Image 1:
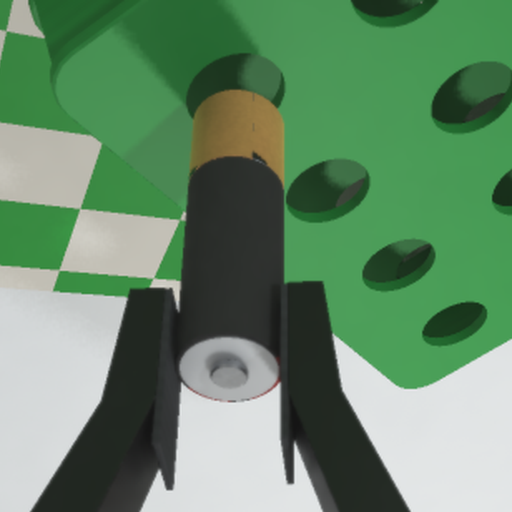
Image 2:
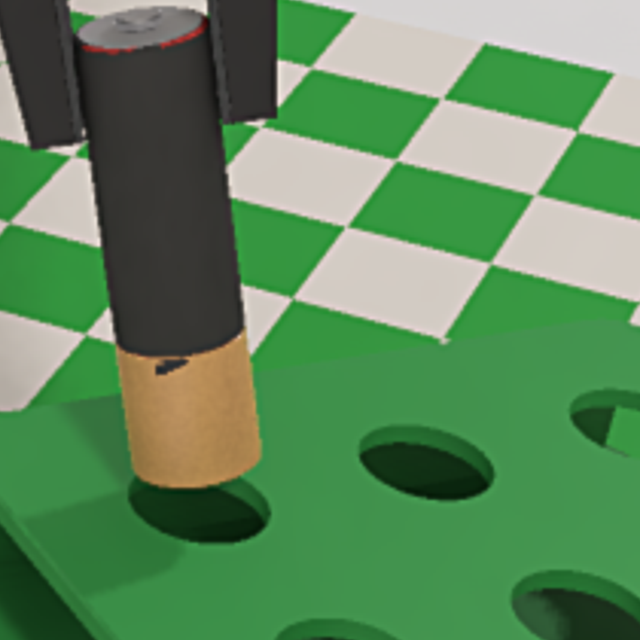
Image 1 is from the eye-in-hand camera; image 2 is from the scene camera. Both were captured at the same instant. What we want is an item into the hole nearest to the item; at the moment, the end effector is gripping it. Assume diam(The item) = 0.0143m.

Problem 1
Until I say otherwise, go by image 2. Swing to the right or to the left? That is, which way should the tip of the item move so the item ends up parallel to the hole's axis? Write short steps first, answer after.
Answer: Tip at [197, 461]
50 mm back along its center line: [140, 26]
If it were straight, that would be at [278, 47]
The difference has a component of 141.4 px to the left
At about 9.82 px/mm, that's 141.4 / 9.82 = 14.4 mm
Its back end leans asin(14.4 / 50) = 17° that way, so its tip points to the right
=> Left

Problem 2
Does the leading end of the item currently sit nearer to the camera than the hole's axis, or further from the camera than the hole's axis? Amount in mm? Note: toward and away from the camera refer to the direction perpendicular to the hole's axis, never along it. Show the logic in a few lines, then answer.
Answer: Image 2: tip at [197, 461], hole at [199, 503]
Image 1: tip at [239, 126], hole at [236, 95]
Let g be the gap along the axis, d the offset away from image 2's camera, and s the offset to the right in image 2
s ≈ -1.1 mm
In image 2 it looks 4.5 mm out along the axis: 0.84 g + 0.54 d = 4.5
In image 1 it looks 4.5 mm out along the axis: 0.69 g - 0.68 d + 0.23 s = 4.5
Solving: g = 6.0 mm, d = -0.9 mm
=> 0.9 mm nearer

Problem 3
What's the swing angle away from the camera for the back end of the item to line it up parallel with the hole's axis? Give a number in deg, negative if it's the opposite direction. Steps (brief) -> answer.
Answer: If it were straight, the item would be seen about 58° from end-on
It's seen about 64° from end-on
Its back end leans 64 - 58 = 6° further from the camera, so its tip points nearer to the camera
=> -6

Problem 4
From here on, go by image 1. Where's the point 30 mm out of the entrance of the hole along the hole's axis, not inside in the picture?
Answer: [289, 234]

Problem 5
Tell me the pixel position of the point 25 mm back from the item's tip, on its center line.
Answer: [234, 237]

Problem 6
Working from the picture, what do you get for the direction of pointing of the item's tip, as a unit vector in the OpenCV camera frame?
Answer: [-0.06, -0.81, 0.58]

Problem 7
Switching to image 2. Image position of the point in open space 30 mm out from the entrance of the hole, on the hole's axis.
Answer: [245, 269]

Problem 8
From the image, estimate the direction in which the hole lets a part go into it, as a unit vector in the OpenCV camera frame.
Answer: [-0.14, 0.83, 0.54]

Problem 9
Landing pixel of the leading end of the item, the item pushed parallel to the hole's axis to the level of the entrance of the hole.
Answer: [188, 505]

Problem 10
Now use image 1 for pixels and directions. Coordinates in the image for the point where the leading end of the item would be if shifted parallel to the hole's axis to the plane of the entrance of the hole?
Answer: [229, 100]
